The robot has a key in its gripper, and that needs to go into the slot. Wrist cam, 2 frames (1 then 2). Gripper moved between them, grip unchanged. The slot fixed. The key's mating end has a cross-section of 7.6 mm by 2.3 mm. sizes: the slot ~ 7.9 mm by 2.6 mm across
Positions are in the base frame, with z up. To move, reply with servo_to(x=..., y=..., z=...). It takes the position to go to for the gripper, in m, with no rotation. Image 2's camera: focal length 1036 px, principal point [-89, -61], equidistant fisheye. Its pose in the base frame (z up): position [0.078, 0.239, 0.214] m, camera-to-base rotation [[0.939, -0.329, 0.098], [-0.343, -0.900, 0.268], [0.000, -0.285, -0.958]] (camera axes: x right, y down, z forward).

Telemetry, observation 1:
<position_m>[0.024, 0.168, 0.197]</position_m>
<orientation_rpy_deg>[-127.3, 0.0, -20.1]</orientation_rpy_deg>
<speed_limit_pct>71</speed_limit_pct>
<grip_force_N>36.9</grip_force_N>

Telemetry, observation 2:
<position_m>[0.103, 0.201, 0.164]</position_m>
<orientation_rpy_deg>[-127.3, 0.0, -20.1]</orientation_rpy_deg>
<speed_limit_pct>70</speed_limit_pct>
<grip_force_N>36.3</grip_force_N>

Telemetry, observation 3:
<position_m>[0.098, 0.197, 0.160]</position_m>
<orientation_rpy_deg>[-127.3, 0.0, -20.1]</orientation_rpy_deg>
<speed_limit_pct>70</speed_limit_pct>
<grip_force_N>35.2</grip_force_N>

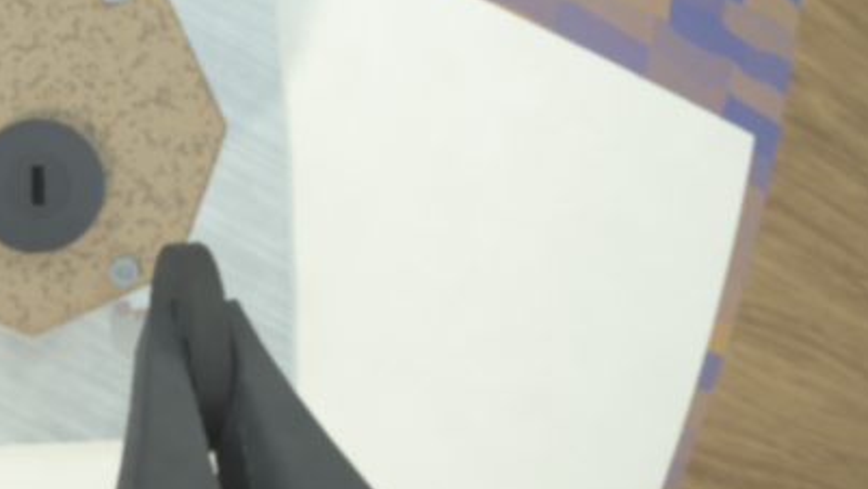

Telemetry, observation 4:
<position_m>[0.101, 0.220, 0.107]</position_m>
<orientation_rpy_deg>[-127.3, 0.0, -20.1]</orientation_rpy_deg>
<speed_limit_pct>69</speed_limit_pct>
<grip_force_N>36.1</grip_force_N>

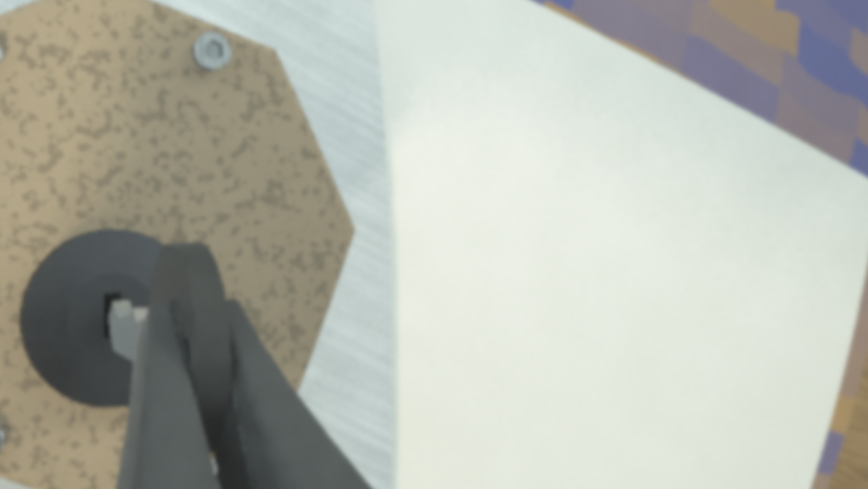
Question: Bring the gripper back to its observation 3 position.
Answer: servo_to(x=0.098, y=0.197, z=0.160)

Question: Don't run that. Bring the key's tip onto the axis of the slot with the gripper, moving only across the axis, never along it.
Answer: servo_to(x=0.101, y=0.220, z=0.107)

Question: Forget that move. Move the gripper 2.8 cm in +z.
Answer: servo_to(x=0.101, y=0.220, z=0.135)
